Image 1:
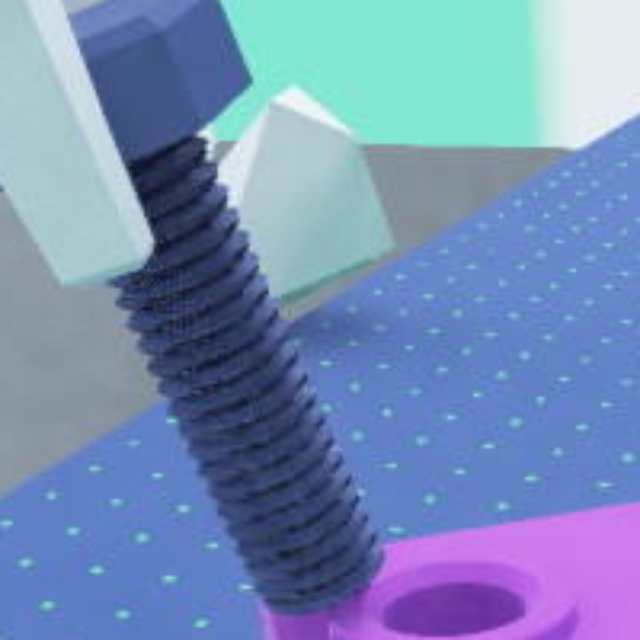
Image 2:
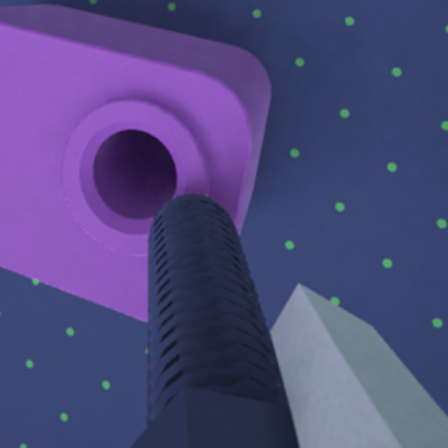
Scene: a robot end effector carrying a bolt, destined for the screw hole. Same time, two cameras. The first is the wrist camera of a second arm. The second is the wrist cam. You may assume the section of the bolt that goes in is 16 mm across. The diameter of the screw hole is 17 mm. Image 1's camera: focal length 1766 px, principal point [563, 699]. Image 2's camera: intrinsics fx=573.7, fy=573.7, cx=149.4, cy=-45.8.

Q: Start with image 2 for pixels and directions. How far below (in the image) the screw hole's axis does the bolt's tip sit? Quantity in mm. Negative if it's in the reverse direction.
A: 8.5
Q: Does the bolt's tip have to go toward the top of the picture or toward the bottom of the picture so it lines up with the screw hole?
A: up
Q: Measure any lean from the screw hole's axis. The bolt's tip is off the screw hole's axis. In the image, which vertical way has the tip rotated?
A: Up
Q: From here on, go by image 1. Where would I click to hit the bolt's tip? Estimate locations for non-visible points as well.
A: [325, 580]
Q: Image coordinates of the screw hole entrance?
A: [452, 597]
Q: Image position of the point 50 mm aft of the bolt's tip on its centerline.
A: [137, 169]
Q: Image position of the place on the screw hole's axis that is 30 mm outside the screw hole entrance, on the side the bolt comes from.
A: [430, 344]
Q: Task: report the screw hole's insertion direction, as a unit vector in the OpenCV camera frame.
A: [0.05, 0.88, 0.47]
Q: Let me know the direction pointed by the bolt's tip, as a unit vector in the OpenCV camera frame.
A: [0.31, 0.80, 0.52]
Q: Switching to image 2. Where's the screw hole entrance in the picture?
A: [130, 177]
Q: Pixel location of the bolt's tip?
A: [192, 236]
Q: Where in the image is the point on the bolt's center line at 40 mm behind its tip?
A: [219, 418]
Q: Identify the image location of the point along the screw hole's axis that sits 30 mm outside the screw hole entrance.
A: [64, 246]
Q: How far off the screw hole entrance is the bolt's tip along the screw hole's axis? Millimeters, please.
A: 2.2 mm
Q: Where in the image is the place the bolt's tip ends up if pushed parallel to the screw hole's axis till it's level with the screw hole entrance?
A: [194, 231]
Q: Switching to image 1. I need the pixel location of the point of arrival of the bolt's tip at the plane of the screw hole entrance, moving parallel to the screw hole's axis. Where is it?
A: [327, 597]
